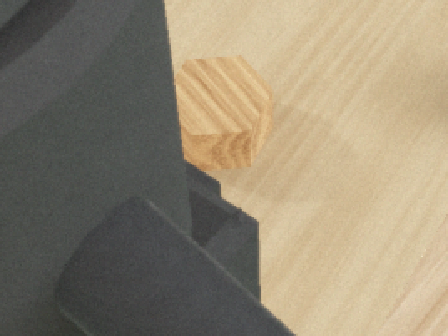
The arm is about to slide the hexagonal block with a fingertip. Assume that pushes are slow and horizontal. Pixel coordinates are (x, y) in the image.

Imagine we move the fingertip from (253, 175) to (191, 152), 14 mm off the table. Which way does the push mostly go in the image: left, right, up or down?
left

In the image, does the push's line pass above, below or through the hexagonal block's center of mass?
Below it

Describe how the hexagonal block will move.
It slides, and turns clockwise by about 20° (seen from above).
